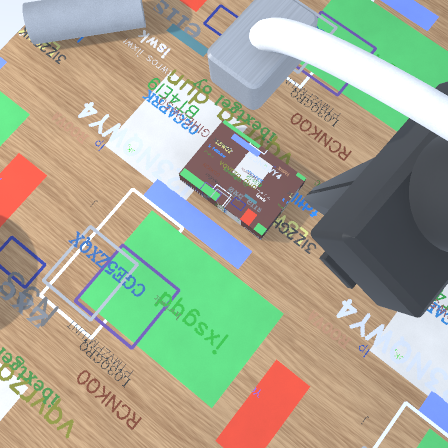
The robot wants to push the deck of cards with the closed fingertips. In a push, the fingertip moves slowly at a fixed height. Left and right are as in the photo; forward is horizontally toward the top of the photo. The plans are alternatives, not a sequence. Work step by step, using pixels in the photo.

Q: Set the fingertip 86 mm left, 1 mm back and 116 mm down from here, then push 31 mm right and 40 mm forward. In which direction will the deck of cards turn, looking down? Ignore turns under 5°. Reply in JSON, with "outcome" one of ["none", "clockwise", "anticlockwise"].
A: Center of mass: [242, 179]
Path: [197, 234] to [231, 192]
The line of the push goes through the center of mass.
That leaves almost no lever to turn it.
Answer: {"outcome": "none"}

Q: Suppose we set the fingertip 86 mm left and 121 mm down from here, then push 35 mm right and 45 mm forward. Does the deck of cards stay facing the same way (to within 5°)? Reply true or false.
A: Center of mass: [242, 179]
Path: [198, 234] to [236, 187]
The line of the push goes through the center of mass.
That leaves almost no lever to turn it.
Answer: true

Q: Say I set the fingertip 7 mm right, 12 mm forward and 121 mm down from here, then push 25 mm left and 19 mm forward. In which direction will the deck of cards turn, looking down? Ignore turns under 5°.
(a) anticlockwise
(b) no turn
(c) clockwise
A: Center of mass: [242, 179]
Path: [299, 221] to [272, 201]
The line of the push goes through the center of mass.
That leaves almost no lever to turn it.
Answer: b

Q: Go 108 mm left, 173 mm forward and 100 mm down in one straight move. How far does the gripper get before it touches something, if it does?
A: Path of the gripper's tip: [311, 196] to [175, 52]
Height above the table: 129 mm to 29 mm
Nothing is in the way.
Answer: All the way
